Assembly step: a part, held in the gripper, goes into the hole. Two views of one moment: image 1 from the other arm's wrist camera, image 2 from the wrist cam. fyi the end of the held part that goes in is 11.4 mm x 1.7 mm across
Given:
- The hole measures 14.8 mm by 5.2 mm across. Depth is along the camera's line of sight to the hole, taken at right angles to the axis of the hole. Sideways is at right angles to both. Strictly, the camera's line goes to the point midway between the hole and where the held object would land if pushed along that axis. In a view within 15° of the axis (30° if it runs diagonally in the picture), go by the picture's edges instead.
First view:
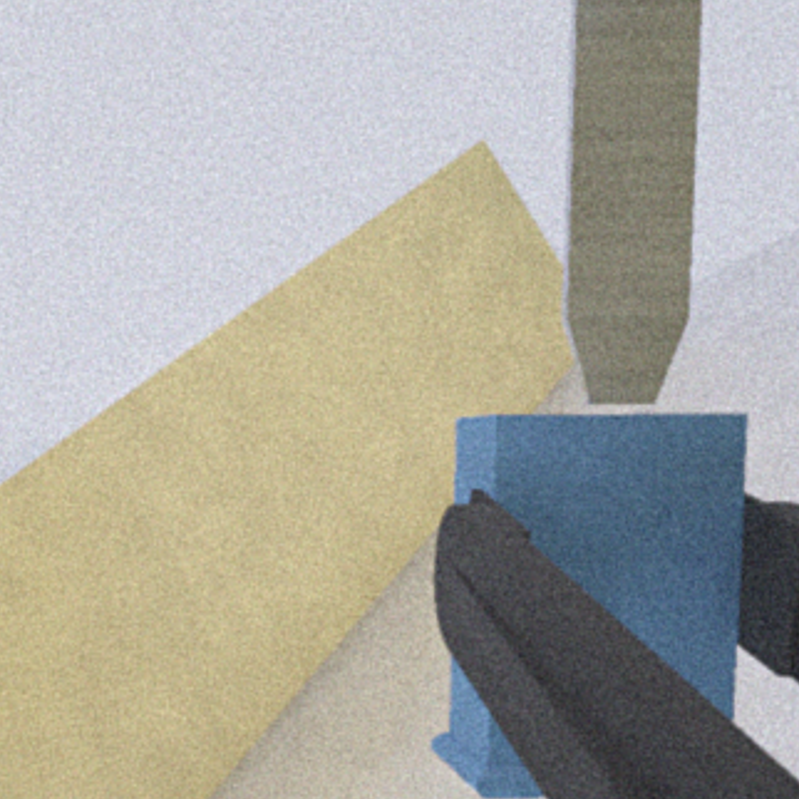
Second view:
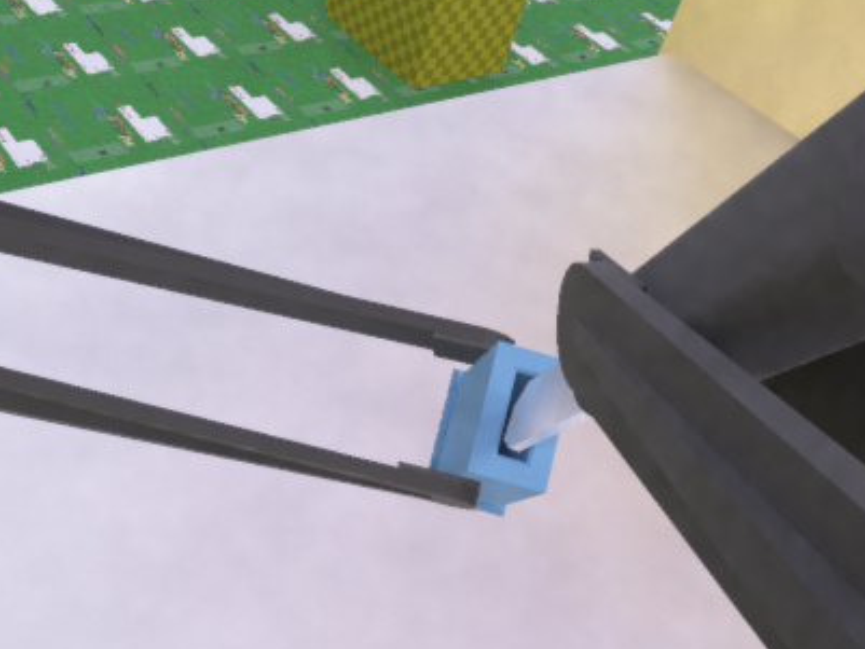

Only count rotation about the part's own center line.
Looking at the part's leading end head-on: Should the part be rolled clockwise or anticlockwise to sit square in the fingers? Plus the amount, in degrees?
clockwise, 20°

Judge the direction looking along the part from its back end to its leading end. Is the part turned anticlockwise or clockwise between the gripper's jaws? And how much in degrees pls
clockwise, 20°

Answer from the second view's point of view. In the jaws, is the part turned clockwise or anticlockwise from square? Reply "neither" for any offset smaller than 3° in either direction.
clockwise
